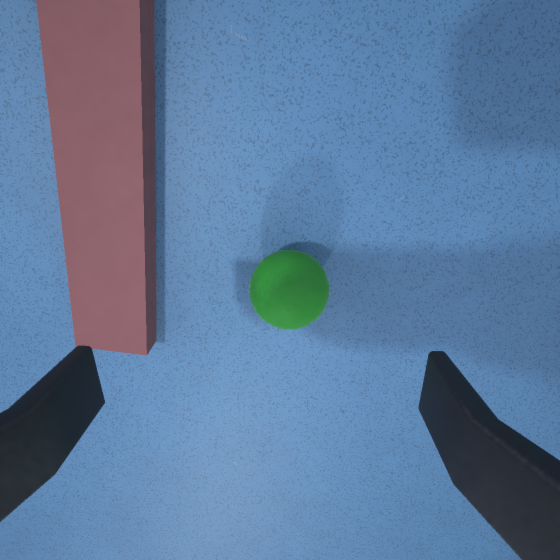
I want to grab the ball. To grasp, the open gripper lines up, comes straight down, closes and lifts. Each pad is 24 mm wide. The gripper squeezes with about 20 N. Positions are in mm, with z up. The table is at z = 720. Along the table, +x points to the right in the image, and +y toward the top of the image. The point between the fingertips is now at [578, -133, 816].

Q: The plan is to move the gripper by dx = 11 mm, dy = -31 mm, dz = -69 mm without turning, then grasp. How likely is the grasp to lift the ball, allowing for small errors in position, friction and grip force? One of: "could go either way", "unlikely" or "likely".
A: unlikely

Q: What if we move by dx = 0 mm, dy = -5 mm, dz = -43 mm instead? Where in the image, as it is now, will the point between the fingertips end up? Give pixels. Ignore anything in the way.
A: [267, 325]

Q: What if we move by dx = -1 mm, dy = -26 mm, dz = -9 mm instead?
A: [259, 419]

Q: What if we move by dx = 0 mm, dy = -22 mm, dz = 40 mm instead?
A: [246, 559]

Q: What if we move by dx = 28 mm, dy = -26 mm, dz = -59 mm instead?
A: [324, 345]

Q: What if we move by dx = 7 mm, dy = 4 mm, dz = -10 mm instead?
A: [280, 351]

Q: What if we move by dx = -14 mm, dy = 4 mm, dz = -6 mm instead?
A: [218, 358]

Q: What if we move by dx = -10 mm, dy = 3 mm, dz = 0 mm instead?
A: [226, 371]

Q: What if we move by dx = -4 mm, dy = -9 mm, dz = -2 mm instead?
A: [247, 396]
